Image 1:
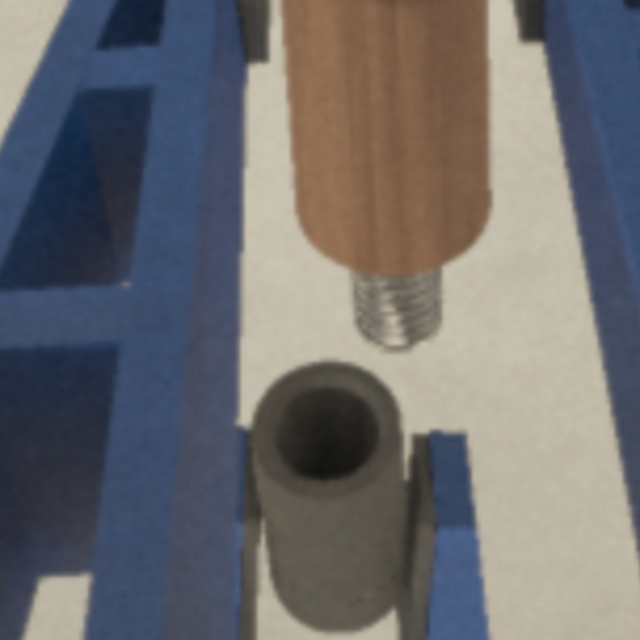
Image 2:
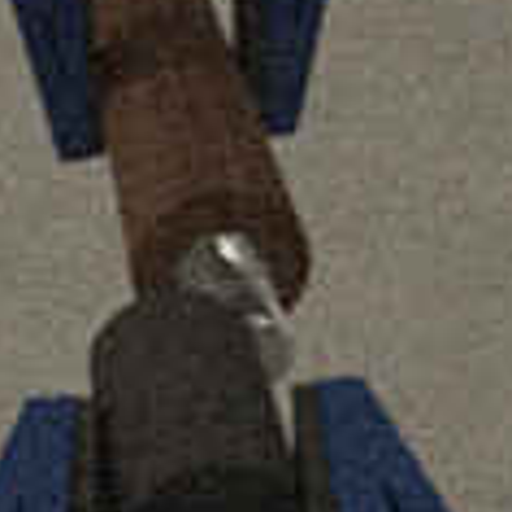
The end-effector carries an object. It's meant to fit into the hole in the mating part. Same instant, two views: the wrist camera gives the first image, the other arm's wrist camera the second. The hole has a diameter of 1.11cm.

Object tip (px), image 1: (398, 319)
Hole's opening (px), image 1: (326, 426)
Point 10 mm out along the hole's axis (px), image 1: (319, 364)
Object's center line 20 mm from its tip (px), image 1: (392, 178)
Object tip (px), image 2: (247, 358)
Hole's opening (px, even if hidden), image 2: (173, 361)
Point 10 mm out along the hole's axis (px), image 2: (158, 300)
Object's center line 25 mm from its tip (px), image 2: (211, 234)
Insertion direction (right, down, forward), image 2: [0.13, 0.58, -0.80]
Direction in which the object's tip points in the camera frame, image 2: [0.12, 0.55, -0.83]
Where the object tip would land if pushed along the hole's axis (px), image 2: (261, 406)
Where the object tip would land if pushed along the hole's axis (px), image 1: (401, 366)

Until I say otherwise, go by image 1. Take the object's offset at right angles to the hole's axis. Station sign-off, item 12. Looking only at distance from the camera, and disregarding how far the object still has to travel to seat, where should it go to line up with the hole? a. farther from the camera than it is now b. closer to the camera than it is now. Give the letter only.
b

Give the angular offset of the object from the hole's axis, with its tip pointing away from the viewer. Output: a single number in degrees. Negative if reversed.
-3

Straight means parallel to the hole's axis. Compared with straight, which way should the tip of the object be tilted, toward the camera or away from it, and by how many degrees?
Away from the camera, 3°
